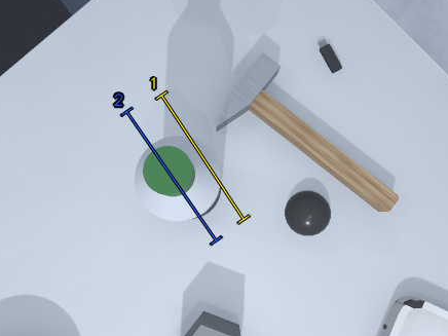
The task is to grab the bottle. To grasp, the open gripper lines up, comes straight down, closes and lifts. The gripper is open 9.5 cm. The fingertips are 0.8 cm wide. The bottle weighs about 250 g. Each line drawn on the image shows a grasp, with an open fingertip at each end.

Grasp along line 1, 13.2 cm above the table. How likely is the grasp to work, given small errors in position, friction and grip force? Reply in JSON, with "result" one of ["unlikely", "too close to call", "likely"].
{"result": "unlikely"}
